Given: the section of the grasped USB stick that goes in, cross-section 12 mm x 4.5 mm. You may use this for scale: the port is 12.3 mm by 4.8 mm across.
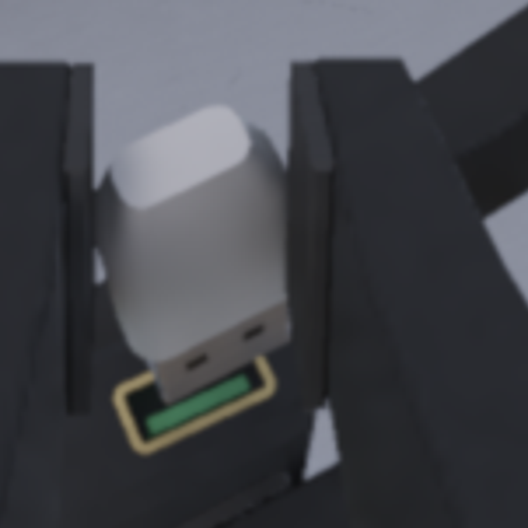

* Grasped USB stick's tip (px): (219, 349)
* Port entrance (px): (195, 390)
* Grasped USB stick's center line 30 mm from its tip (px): (187, 190)
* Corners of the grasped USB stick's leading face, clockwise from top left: (145, 358), (269, 294), (292, 340), (166, 406)
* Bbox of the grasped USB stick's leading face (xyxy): [145, 294, 292, 406]
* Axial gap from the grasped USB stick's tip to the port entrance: 8 mm
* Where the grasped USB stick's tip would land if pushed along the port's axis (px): (215, 389)

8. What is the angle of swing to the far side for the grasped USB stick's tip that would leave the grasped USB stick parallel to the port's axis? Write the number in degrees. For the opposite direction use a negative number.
-3

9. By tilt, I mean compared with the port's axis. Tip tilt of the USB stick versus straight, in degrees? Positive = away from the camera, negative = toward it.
+3°

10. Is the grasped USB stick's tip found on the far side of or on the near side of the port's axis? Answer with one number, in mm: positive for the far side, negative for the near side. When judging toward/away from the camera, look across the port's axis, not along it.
0

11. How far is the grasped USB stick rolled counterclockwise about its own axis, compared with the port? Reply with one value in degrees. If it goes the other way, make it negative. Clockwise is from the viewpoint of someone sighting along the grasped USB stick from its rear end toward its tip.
0

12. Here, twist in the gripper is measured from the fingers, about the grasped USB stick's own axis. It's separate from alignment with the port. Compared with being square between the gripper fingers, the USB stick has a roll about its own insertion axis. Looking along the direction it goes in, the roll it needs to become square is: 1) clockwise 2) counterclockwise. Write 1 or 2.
1

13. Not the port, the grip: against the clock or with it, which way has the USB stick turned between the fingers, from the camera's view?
against

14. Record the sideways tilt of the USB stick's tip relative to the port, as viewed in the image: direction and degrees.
Right, 6°
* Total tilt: 7 deg
